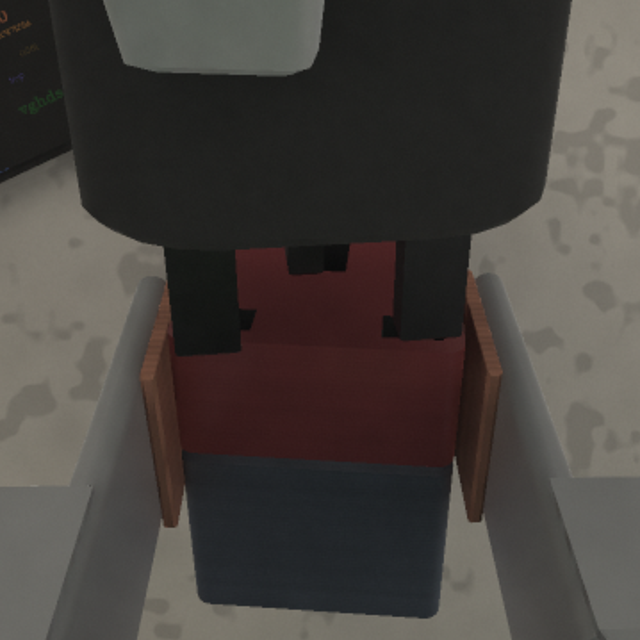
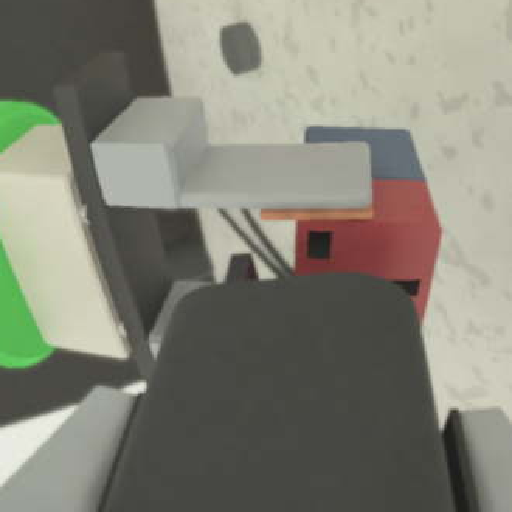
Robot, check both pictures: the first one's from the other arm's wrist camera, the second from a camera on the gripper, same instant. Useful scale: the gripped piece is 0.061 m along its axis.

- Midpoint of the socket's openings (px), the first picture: (325, 283)
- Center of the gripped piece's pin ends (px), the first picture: (309, 292)
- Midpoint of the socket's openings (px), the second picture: (363, 287)
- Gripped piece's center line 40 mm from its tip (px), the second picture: (295, 478)
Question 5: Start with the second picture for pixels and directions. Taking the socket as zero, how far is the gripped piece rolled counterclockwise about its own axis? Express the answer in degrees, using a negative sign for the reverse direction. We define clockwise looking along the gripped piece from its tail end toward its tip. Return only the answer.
12.3
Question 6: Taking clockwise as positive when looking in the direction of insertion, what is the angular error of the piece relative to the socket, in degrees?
-12.3°
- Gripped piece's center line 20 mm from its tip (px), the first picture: (307, 115)
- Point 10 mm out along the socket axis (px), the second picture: (365, 321)
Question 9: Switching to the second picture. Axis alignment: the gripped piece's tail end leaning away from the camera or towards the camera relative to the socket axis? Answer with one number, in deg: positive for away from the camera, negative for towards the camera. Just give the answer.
0.0
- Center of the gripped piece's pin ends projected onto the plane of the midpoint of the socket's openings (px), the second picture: (306, 283)
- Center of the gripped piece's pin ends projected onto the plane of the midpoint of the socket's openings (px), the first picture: (310, 332)
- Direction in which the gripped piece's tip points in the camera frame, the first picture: [-0.01, 0.86, 0.50]
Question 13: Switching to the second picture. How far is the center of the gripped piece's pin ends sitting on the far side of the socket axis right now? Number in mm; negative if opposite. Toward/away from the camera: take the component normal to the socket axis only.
-1.5
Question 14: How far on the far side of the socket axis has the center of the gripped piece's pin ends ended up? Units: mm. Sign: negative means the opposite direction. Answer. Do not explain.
-1.5
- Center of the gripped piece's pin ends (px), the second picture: (305, 301)
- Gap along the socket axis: 5.4 mm
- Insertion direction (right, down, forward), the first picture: [-0.01, 0.86, 0.50]
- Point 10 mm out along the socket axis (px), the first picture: (325, 210)
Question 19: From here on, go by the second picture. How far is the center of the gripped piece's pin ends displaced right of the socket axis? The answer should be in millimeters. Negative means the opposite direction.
-11.6
